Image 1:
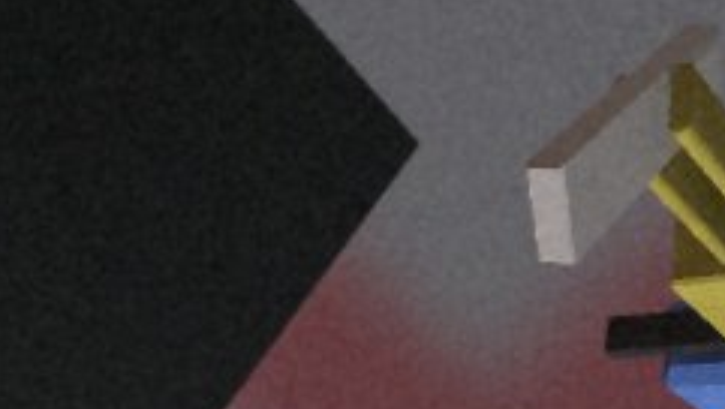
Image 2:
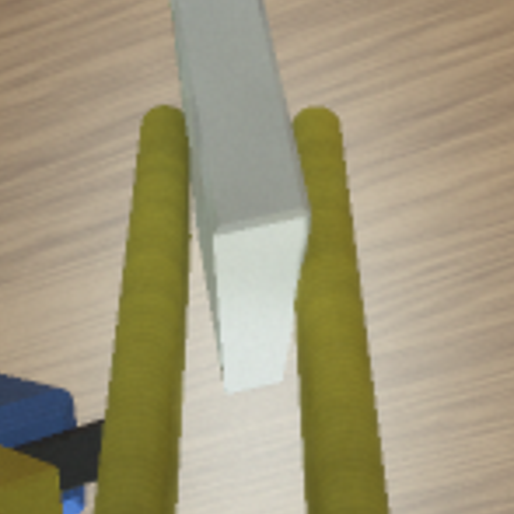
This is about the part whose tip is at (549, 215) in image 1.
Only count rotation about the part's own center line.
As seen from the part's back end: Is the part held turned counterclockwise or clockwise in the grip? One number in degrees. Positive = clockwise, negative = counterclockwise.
-11.6
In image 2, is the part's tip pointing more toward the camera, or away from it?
away
